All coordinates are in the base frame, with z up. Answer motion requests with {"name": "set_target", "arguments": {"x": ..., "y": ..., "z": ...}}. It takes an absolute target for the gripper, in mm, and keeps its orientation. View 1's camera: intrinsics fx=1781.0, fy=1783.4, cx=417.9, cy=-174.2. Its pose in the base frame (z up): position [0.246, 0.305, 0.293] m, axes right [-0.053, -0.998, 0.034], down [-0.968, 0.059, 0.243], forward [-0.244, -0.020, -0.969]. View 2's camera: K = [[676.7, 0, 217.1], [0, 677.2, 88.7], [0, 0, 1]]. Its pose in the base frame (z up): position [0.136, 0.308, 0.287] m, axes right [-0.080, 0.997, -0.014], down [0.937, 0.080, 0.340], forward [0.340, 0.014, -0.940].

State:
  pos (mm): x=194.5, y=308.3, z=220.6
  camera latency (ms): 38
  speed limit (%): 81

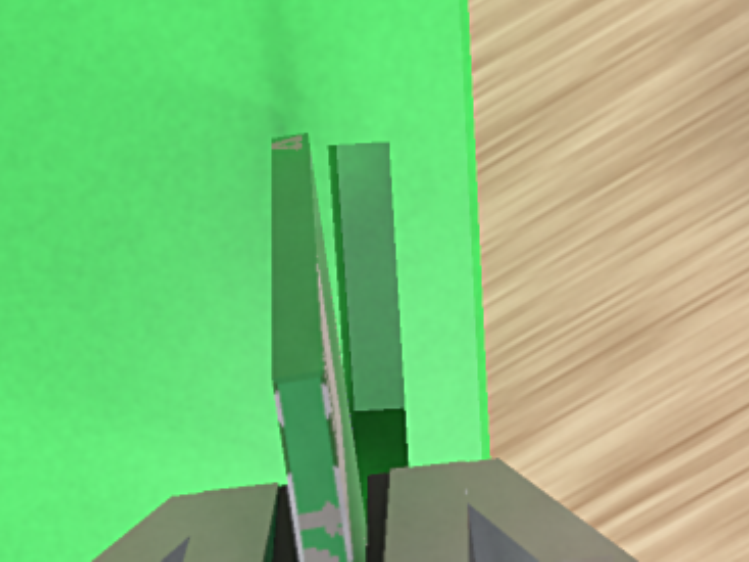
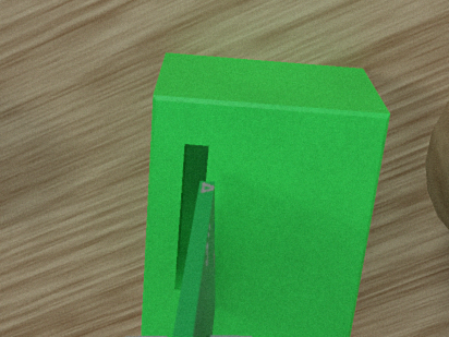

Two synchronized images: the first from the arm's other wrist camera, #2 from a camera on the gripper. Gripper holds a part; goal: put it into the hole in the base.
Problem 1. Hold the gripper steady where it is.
{"name": "set_target", "arguments": {"x": 194.5, "y": 308.3, "z": 220.6}}
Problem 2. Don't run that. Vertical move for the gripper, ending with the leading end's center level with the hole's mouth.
{"name": "set_target", "arguments": {"x": 194.5, "y": 308.3, "z": 217.4}}
